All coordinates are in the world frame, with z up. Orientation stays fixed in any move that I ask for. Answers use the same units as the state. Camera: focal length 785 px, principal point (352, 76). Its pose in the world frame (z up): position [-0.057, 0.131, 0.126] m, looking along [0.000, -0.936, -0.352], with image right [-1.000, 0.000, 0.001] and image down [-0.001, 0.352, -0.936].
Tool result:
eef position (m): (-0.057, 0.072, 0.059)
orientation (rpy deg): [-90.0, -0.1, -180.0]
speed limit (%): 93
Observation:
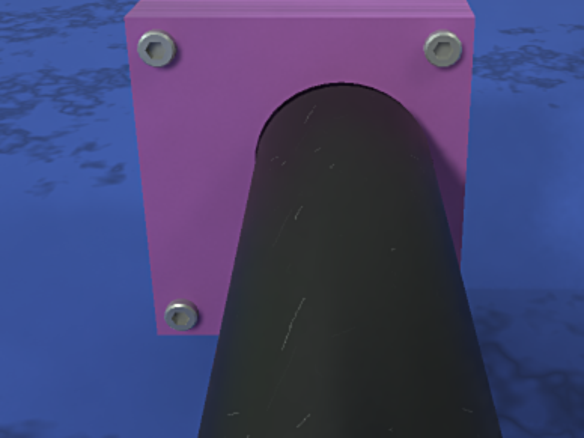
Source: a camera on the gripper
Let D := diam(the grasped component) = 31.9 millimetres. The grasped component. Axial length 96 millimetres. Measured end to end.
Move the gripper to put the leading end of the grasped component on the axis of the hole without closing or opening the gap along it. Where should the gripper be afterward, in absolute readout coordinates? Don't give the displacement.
(-0.057, 0.072, 0.058)
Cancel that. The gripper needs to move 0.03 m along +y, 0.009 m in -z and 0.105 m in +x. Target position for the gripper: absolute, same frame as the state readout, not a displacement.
(0.048, 0.102, 0.050)
